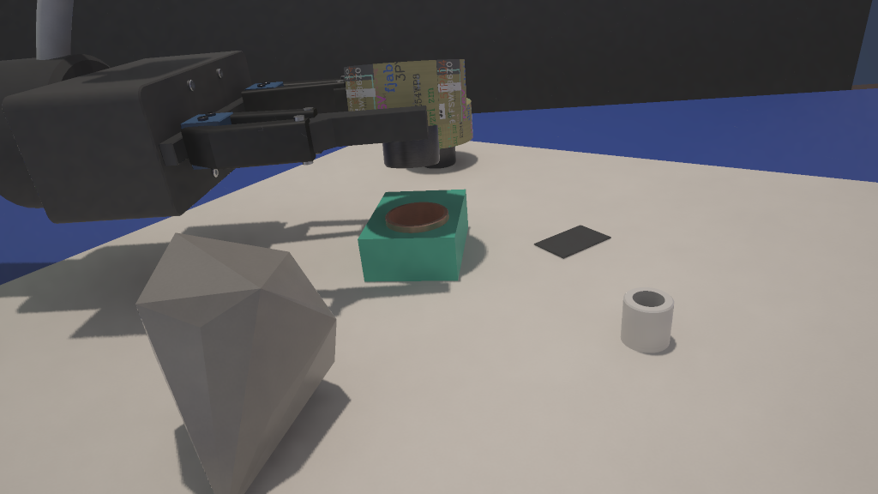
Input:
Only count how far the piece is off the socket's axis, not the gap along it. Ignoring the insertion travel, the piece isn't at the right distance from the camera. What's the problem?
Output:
It's too far from the camera.

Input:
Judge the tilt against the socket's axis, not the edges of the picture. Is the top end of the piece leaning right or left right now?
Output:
Right

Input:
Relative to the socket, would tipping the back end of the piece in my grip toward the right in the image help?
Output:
No

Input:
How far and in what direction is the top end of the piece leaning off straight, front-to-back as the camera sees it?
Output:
9° away from the camera

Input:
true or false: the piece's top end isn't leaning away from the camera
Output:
false

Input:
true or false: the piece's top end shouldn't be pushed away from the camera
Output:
true
